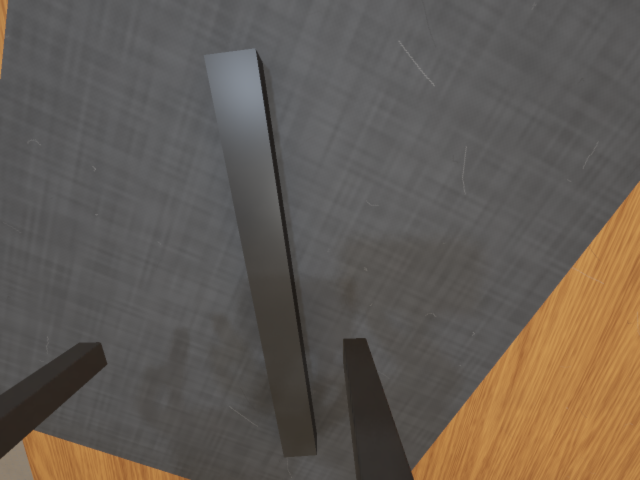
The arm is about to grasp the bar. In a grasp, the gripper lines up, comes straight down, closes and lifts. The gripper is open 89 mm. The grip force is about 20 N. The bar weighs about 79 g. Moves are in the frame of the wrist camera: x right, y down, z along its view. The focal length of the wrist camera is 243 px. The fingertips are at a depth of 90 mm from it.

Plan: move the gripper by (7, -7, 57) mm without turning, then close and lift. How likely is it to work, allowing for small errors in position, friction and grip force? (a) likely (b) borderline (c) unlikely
b

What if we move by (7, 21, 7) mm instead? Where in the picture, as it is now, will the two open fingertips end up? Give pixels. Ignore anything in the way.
(136, 399) and (358, 396)

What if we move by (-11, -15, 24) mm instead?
(126, 299) and (314, 295)

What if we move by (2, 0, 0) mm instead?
(108, 353) and (347, 350)

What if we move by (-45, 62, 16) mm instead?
(34, 477) and (236, 475)

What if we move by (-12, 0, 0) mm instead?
(72, 353) and (310, 350)
